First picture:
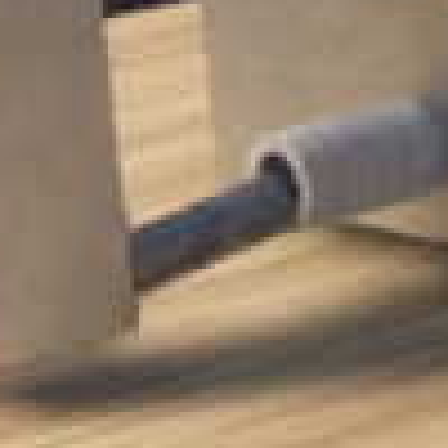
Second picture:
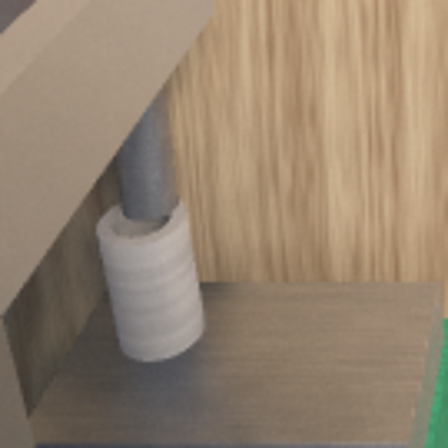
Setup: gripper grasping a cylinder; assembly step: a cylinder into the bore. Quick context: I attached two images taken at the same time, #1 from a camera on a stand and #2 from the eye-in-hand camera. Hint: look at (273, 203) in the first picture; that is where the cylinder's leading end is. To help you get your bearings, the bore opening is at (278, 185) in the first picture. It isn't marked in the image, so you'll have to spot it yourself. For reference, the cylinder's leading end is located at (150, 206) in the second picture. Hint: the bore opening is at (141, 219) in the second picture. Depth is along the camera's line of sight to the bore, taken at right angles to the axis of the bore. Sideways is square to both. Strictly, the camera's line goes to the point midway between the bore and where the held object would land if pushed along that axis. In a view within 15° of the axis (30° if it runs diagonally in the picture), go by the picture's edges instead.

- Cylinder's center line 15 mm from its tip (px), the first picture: (186, 241)
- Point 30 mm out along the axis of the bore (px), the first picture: (98, 234)
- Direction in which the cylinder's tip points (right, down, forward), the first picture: [0.79, -0.32, 0.52]
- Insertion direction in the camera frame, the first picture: [0.81, -0.20, 0.55]
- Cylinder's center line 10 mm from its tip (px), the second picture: (144, 152)
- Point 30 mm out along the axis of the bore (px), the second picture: (111, 60)
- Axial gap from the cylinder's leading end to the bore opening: 0.7 mm
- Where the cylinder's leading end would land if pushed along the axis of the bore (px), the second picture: (151, 210)
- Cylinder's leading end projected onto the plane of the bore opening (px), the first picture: (277, 202)
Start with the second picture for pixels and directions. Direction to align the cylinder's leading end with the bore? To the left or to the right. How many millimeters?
1.7 mm left
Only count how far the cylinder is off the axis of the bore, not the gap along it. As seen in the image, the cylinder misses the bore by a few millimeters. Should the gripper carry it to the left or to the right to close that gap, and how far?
To the left, 1.7 mm
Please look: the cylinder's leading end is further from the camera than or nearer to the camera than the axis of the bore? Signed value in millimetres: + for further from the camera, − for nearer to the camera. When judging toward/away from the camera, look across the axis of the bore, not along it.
2.0
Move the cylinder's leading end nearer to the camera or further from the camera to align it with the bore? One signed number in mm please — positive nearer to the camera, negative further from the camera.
2.0
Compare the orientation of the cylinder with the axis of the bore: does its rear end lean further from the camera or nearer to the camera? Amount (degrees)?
6° further
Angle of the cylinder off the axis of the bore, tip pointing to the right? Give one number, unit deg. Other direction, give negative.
-3
